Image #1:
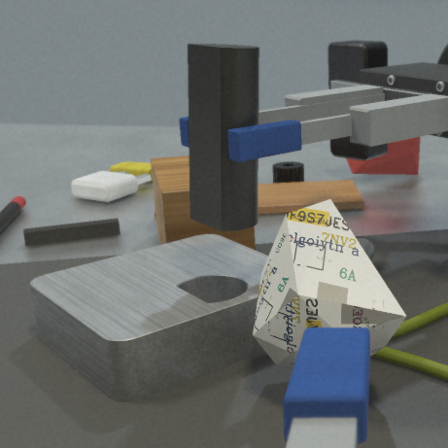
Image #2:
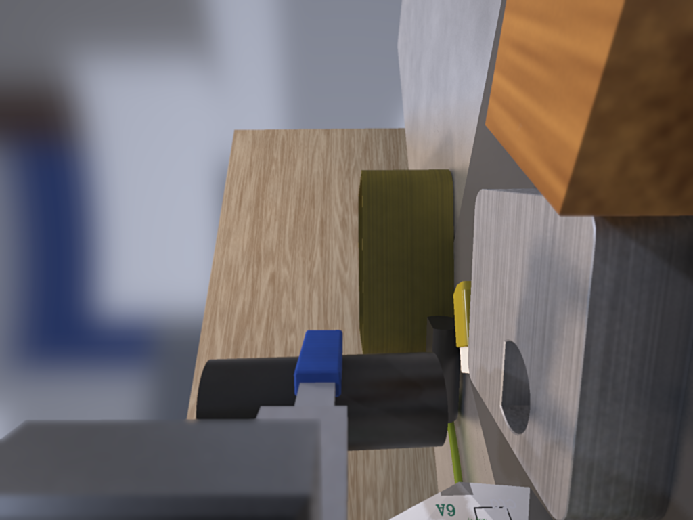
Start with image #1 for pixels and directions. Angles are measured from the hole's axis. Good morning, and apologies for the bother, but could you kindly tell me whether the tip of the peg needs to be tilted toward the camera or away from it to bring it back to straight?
Away
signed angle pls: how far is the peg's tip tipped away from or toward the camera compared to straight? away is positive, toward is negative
-2°
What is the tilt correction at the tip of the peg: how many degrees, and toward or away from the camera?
2° away from the camera
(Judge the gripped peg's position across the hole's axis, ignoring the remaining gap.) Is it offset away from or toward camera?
Away
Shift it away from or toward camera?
Toward
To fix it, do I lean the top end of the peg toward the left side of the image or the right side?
Left side
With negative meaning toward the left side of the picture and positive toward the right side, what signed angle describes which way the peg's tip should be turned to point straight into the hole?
+4°
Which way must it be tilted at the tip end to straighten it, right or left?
right
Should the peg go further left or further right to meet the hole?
left
